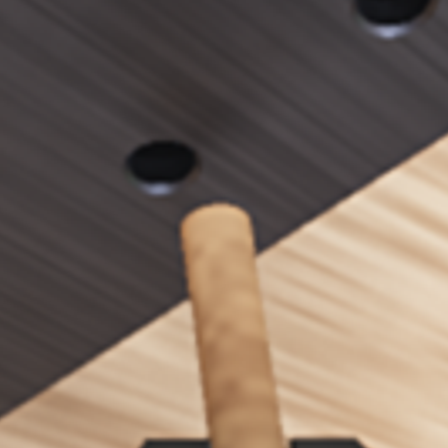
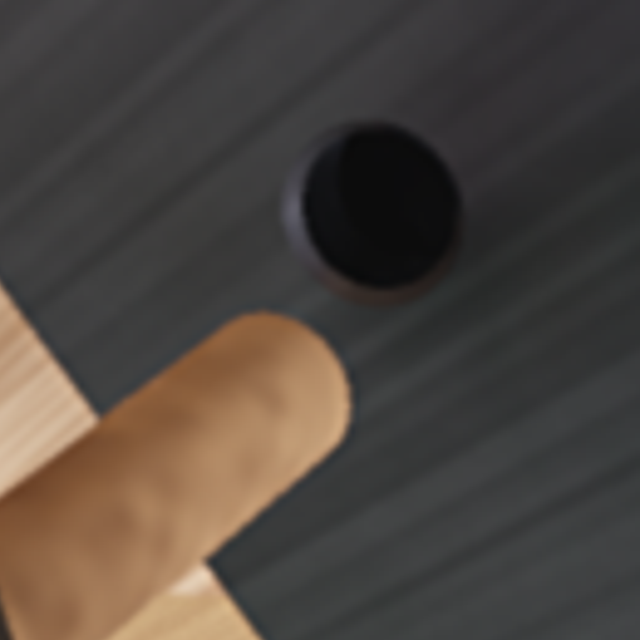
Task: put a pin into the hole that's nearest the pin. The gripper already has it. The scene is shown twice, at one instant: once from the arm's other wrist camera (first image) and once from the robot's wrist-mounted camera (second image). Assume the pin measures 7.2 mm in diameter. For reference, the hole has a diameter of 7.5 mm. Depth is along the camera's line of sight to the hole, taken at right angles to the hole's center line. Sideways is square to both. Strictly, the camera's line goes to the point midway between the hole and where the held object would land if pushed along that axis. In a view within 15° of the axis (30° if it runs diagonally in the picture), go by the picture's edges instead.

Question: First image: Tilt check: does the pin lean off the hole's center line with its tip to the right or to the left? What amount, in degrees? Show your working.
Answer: Tip at (215, 226)
20 mm back along its center line: (239, 390)
If it were straight, that would be at (231, 382)
The difference has a component of 7.0 px to the right
At about 10.32 px/mm, that's 7.0 / 10.32 = 0.7 mm
Its back end leans asin(0.7 / 20) = 2° that way, so its tip points to the left
Answer: Left, 2°
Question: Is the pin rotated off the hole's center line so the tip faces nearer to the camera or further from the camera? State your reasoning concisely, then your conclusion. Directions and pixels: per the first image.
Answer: If it were straight, the pin would be seen about 50° from end-on
It's seen about 54° from end-on
Its back end leans 54 - 50 = 4° further from the camera, so its tip points nearer to the camera
Answer: Nearer
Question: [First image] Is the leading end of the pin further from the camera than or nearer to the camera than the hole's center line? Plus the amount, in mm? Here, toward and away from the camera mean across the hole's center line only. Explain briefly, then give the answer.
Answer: The first image: tip at (215, 226), hole at (162, 167)
The second image: tip at (275, 390), hole at (371, 215)
Let g be the gap along the axis, d the offset away from the first image's camera, and s the offset to the right in the first image
s ≈ 5.1 mm
In the first image it looks 6.6 mm out along the axis: 0.73 g + 0.68 d - 0.01 s = 6.6
In the second image it looks 3.2 mm across the axis (down is positive): -0.7 d + 0.71 s = 3.2
Solving: g = 8.6 mm, d = 0.6 mm
Answer: Further, 0.6 mm
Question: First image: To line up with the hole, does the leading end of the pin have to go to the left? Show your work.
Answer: Tip at (215, 226), hole at (162, 167)
Gap along the axis ≈ 8.5 mm
Pushed straight in, it lands at (209, 167)
Its miss has a component of 46.9 px to the right
Scale that way ≈ 9.14 px/mm
Offset = 46.9 / 9.14 = 5.1 mm
Answer: Yes
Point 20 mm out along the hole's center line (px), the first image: (173, 312)
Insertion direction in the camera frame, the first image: [-0.04, -0.74, 0.68]
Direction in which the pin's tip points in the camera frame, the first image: [-0.08, -0.79, 0.61]
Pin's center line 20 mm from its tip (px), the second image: (16, 597)
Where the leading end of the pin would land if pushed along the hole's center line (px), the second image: (353, 319)
